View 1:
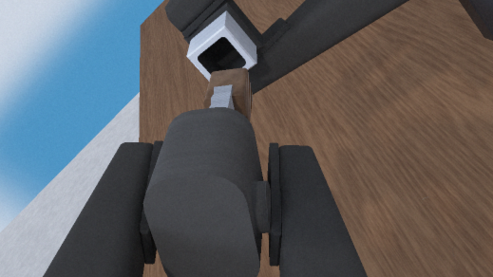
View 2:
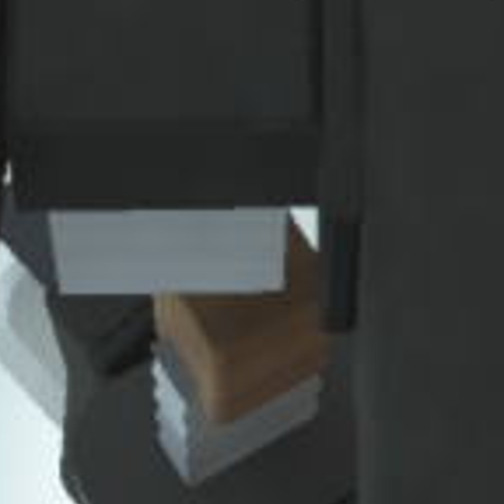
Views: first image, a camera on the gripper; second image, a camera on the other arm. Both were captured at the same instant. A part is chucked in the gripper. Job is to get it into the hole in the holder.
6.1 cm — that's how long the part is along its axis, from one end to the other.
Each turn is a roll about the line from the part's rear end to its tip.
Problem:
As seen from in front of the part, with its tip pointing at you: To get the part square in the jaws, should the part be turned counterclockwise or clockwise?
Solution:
Counterclockwise
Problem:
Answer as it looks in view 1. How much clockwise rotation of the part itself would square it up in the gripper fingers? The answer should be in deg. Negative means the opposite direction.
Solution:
10.8
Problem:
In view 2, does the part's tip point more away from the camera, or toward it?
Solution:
Toward
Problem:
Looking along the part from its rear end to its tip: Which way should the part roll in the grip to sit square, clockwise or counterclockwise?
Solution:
Clockwise
